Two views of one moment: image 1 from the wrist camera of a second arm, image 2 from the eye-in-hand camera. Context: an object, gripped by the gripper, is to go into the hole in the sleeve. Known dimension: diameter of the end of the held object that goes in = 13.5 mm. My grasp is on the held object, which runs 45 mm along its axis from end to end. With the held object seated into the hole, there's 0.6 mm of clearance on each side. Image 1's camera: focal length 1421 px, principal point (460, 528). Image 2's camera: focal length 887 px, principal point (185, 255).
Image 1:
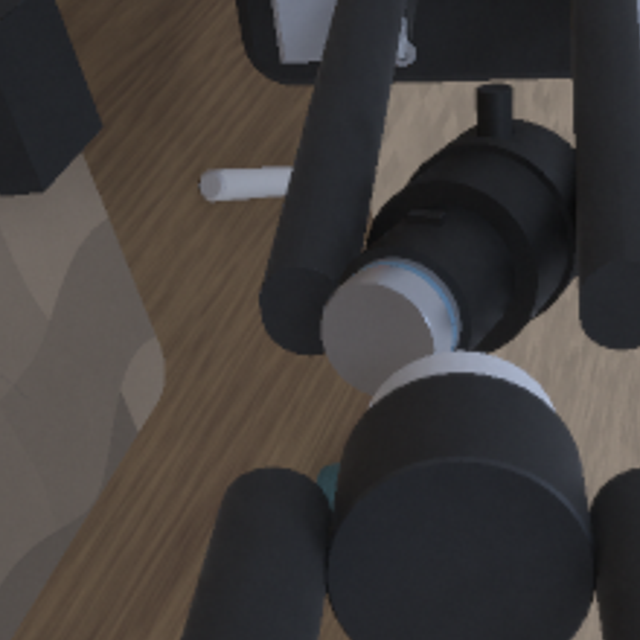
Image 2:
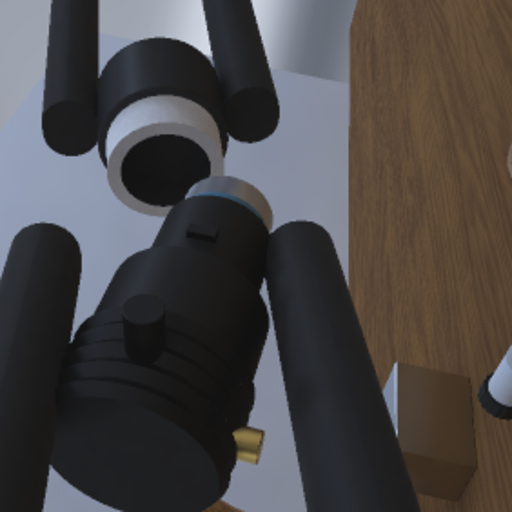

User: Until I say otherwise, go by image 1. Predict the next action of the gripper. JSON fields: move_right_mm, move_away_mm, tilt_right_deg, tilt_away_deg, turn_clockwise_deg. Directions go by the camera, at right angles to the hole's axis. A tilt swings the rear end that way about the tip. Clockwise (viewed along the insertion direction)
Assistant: {"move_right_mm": 8.9, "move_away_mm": 3.2, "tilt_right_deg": -21, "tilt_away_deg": 3, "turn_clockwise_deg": 0}
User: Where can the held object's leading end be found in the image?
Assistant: (377, 341)
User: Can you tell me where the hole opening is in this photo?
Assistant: (460, 443)
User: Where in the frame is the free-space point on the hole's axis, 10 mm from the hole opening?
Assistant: (460, 398)
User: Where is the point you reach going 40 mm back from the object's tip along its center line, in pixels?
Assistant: (504, 218)
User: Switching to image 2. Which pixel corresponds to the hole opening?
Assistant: (165, 171)
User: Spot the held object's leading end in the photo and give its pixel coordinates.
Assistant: (229, 211)
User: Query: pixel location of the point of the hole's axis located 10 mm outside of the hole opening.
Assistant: (169, 211)
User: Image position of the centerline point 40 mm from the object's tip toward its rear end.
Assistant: (141, 424)
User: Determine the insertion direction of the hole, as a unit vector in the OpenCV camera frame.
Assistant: [-0.07, -0.68, 0.73]
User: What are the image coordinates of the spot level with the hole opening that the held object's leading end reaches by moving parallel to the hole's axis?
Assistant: (218, 148)
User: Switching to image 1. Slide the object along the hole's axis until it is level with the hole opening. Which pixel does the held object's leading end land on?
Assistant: (368, 407)
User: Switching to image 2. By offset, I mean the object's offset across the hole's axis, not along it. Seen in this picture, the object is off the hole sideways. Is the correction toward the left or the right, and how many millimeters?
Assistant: Toward the left, 9 mm
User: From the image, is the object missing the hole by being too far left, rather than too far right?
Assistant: No
